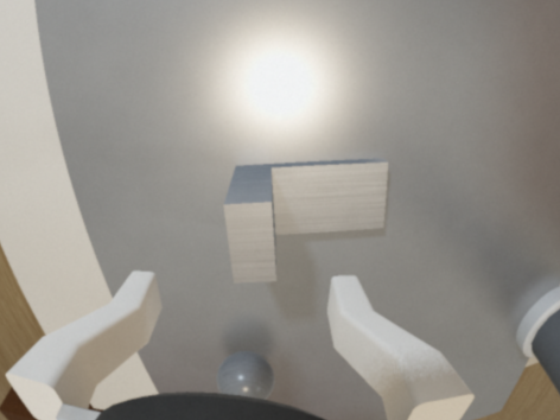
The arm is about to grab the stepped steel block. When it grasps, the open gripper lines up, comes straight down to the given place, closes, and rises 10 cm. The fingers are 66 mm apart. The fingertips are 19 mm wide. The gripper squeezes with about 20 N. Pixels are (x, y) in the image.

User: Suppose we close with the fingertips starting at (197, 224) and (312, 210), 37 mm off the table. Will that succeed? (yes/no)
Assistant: yes
